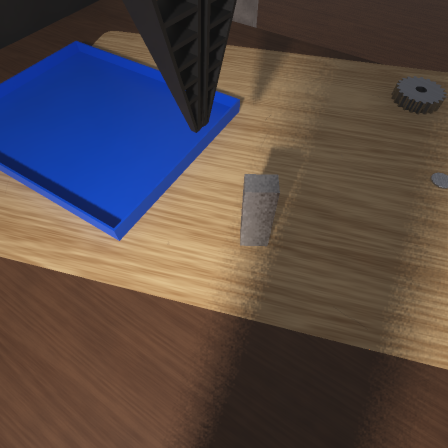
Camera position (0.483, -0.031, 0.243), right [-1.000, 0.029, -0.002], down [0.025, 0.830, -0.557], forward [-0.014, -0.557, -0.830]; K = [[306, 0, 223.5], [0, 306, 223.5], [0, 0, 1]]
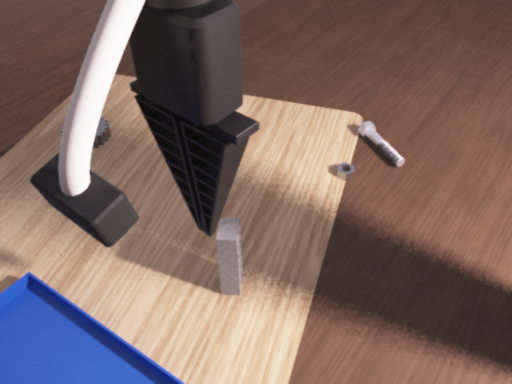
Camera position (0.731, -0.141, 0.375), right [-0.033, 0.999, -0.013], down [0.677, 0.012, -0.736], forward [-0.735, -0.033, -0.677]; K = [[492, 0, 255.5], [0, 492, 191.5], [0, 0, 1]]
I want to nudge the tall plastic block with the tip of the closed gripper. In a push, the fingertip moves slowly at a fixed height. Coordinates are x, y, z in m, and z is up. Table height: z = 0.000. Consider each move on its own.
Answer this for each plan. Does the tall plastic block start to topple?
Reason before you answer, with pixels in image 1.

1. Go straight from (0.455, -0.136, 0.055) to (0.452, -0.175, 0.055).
Center of mass: (257, 213)
Path: (260, 247) to (259, 203)
The push is 0.055 m up, and the edge of the base is 0.009 m past the center of mass.
Tipping takes table friction over about 0.2, and most tables have more.
Answer: Yes.

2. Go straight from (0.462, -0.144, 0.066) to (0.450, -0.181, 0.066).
Center of mass: (257, 213)
Path: (251, 229) to (262, 187)
The push is 0.066 m up, and the edge of the base is 0.009 m past the center of mass.
Tipping takes table friction over about 0.1, and most tables have more.
Answer: Yes.
